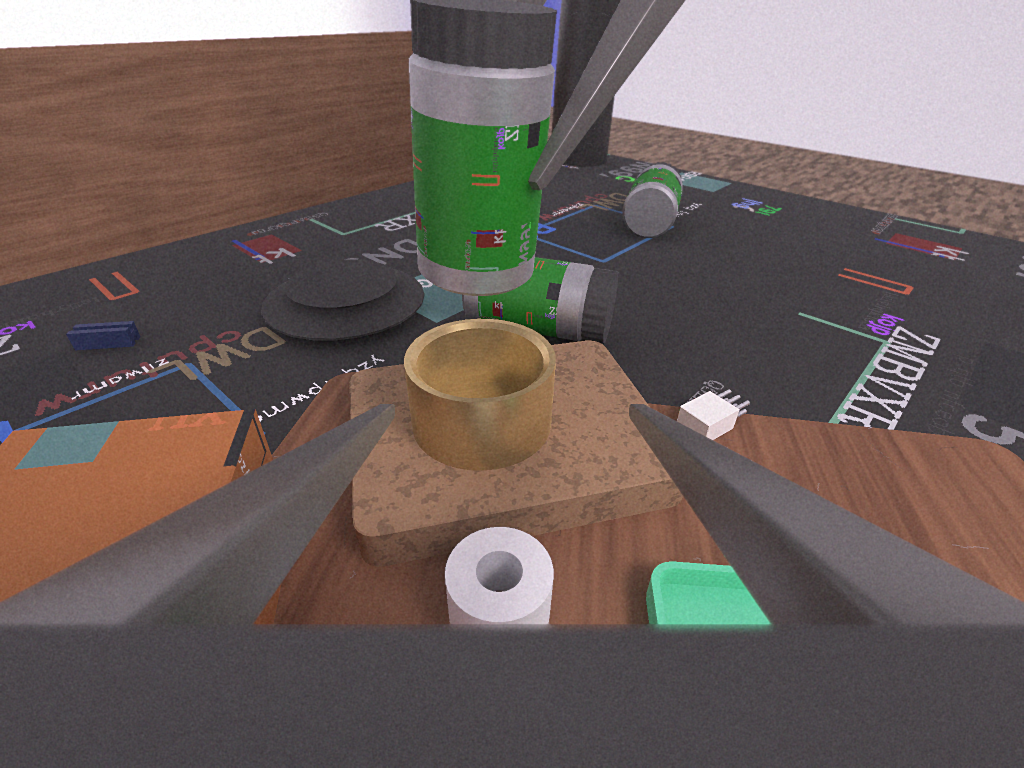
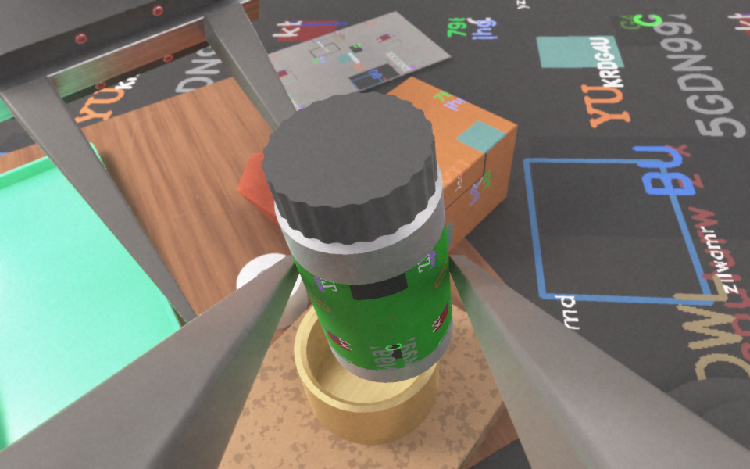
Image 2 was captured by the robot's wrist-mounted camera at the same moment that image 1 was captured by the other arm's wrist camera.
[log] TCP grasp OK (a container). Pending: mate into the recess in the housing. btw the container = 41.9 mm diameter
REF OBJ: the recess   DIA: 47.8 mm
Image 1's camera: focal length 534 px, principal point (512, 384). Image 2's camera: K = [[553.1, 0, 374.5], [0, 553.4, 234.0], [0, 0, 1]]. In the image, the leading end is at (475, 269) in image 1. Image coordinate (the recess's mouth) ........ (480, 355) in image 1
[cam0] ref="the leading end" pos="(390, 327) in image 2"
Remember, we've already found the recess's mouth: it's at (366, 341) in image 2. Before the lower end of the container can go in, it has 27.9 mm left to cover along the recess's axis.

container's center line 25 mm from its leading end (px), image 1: (478, 202)
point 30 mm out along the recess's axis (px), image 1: (478, 282)
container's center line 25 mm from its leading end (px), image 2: (380, 283)
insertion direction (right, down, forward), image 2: [0.07, 0.65, 0.76]
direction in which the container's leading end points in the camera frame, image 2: [0.15, 0.65, 0.75]
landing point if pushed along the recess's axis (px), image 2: (394, 366)
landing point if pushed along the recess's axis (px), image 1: (477, 335)
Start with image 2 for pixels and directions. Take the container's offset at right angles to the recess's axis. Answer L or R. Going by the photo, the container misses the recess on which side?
R
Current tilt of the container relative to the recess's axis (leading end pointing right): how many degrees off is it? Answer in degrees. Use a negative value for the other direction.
4.4
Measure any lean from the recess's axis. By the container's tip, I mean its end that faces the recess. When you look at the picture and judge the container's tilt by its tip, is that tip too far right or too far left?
The tip is too far right.
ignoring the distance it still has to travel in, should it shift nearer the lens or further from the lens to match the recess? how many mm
further from the lens, 11.8 mm
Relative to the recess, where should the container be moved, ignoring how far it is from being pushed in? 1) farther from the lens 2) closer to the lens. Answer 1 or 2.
1
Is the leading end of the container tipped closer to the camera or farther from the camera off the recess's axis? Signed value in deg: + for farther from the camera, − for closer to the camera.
-0.9
